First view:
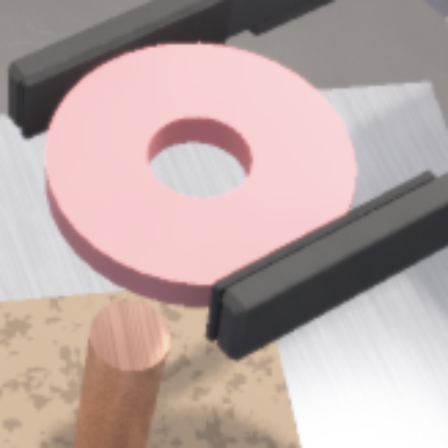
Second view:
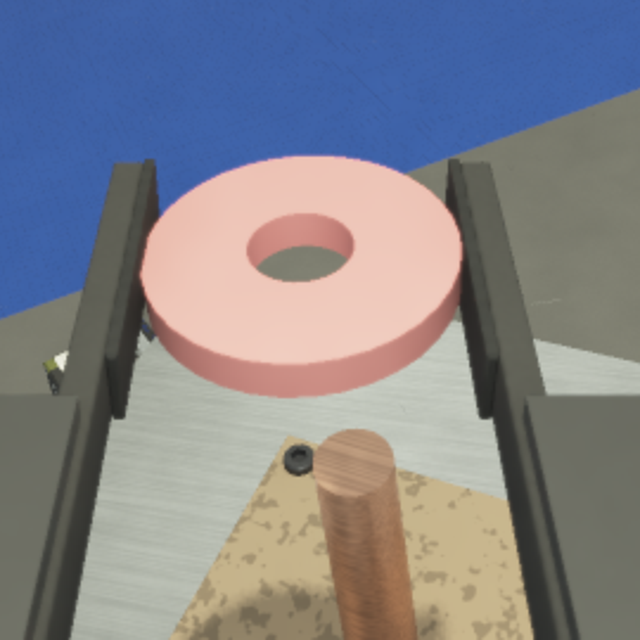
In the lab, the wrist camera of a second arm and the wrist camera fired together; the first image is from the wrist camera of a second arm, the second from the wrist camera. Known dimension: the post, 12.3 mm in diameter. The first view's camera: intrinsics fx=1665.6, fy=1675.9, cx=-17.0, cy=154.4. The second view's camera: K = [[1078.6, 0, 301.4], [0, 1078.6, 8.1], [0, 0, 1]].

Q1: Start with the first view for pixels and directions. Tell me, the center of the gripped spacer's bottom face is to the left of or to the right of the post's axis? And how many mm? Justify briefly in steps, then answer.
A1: Lower end at (196, 182), post at (129, 335)
Gap along the axis ≈ 39.1 mm
Pushed straight on, it lands at (163, 332)
Its miss has a component of 32.8 px to the right
Scale that way ≈ 6.63 px/mm
Offset = 32.8 / 6.63 = 4.9 mm
So: 4.9 mm right
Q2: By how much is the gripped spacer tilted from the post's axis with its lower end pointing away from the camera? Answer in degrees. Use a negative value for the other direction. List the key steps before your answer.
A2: If it were straight, the gripped spacer would be seen about 36° from end-on
It's seen about 39° from end-on
Its rear end leans 39 - 36 = 3° further from the camera, so its lower end points nearer to the camera
So: -3
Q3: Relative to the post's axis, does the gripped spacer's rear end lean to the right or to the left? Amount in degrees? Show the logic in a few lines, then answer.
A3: Lower end at (196, 182)
10 mm back along its center line: (202, 134)
If it were straight, that would be at (206, 137)
The difference has a component of 3.8 px to the left
At about 7.85 px/mm, that's 3.8 / 7.85 = 0.5 mm
Its rear end leans asin(0.5 / 10) = 3° that way, so its lower end points to the right
So: 3° left
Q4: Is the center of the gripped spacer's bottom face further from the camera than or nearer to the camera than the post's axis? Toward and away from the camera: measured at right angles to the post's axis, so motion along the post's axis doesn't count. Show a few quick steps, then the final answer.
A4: The first view: lower end at (196, 182), post at (129, 335)
The second view: lower end at (303, 279), post at (353, 461)
Let g be the gap along the axis, d the offset away from the first view's camera, and s the offset to the right in the first view
s ≈ 4.9 mm
In the first view it looks 21.5 mm out along the axis: 0.51 g + 0.86 d - 0.02 s = 21.5
In the second view it looks 22.2 mm out along the axis: 0.65 g - 0.58 d - 0.48 s = 22.2
Solving: g = 39.4 mm, d = 1.8 mm
So: further
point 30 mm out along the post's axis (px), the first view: (150, 224)
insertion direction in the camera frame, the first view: [-0.02, 0.59, 0.81]
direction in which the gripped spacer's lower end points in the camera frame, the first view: [0.02, 0.63, 0.77]
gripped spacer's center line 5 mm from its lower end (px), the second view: (300, 248)
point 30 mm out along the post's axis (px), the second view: (328, 306)
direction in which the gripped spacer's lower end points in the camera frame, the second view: [0.07, 0.90, 0.44]
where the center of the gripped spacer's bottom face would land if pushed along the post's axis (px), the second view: (338, 489)
